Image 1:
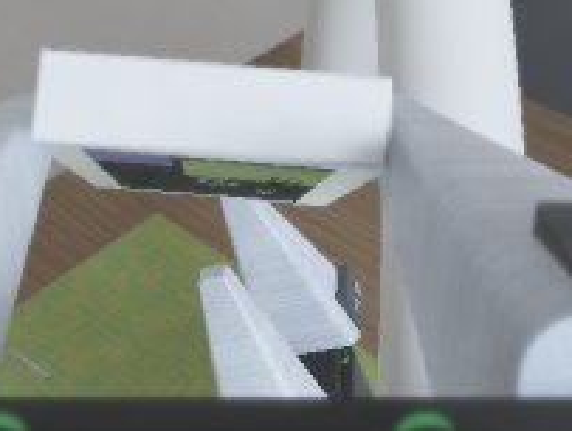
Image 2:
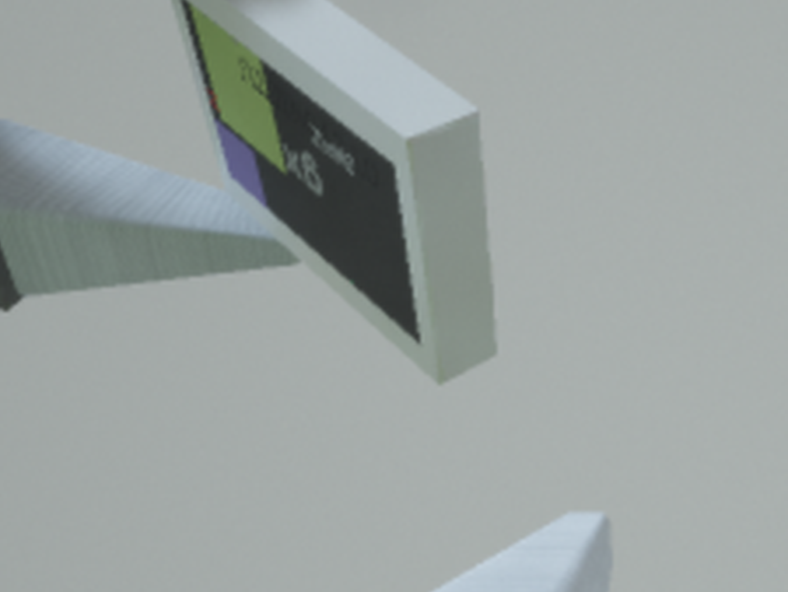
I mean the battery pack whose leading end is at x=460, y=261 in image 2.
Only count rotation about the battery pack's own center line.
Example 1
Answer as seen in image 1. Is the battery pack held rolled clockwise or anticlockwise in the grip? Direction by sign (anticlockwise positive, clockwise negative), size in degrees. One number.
-5
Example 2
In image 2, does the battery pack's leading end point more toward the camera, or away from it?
toward
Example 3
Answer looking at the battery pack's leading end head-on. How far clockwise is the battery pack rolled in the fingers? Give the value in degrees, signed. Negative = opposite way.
-5
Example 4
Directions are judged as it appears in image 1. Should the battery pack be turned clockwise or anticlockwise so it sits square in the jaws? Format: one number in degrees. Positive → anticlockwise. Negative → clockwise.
5
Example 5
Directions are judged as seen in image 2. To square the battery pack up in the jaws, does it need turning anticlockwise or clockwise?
clockwise
